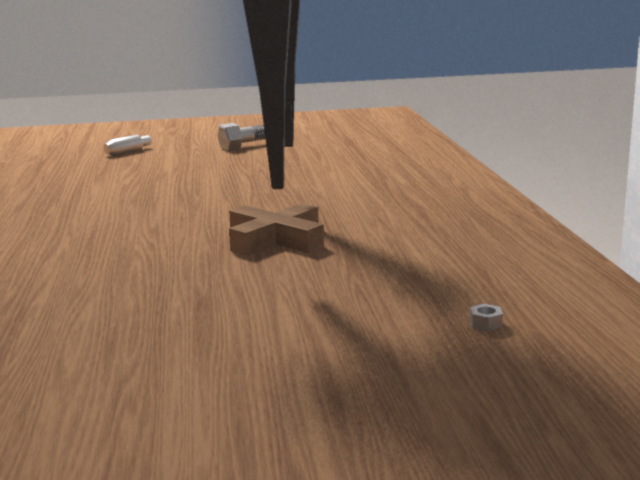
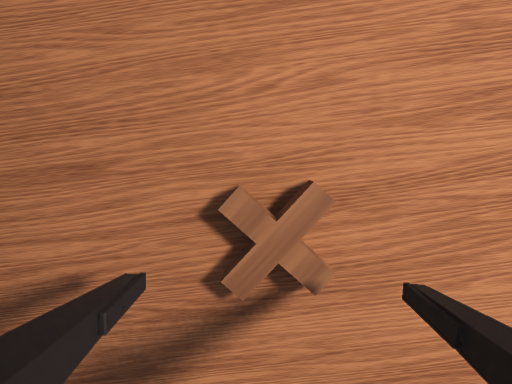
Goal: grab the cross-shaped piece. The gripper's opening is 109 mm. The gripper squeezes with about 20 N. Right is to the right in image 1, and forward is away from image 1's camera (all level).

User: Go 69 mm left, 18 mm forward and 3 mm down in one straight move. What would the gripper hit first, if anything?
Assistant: Nothing
